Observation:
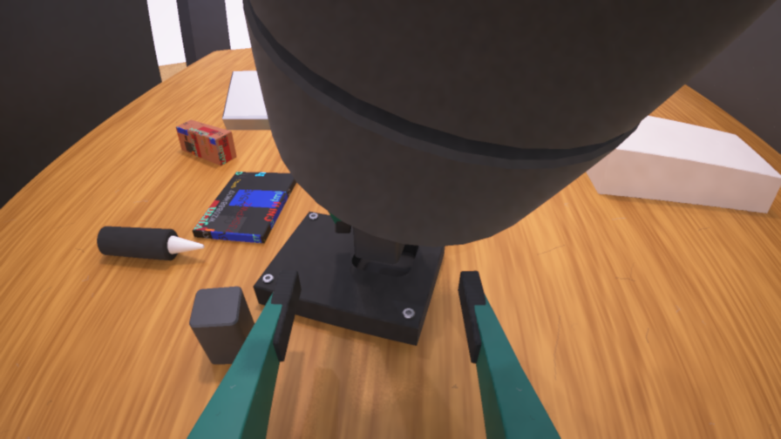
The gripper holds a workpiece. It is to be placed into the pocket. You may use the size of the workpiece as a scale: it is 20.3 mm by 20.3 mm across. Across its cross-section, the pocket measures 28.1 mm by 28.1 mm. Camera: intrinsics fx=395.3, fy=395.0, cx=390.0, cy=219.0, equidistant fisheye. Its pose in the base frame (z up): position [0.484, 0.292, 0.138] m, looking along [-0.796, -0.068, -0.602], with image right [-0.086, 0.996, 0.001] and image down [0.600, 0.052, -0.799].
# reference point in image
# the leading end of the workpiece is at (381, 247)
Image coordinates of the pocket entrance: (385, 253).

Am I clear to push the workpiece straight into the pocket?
Yes. It's lined up and straight, so guide it straight in.

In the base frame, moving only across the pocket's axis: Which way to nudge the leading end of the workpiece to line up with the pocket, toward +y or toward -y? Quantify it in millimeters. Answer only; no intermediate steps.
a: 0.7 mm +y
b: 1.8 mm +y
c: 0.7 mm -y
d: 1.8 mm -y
b

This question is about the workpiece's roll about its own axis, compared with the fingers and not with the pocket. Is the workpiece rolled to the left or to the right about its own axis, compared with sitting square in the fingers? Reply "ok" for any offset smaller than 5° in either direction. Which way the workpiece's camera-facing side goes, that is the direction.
Left

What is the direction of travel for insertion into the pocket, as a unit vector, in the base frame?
[0.00, 0.00, -1.00]

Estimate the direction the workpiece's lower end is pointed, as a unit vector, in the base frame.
[0.00, 0.00, -1.00]

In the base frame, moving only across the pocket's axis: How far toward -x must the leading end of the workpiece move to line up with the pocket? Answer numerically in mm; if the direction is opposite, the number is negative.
+3.0

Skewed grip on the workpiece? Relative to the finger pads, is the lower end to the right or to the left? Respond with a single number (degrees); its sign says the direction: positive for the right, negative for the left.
+6

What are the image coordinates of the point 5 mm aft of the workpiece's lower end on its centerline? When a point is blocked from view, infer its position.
(381, 239)

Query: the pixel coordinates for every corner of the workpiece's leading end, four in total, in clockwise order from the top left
(367, 231), (406, 238), (395, 264), (355, 257)

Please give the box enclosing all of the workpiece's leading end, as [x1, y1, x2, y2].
[355, 231, 406, 264]

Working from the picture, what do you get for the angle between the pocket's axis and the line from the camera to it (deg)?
48°

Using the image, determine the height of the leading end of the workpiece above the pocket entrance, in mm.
5.9 mm

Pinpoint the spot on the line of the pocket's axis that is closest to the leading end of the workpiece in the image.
(385, 243)

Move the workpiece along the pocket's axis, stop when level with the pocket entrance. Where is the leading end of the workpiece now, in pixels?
(381, 257)

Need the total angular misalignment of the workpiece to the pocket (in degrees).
0°
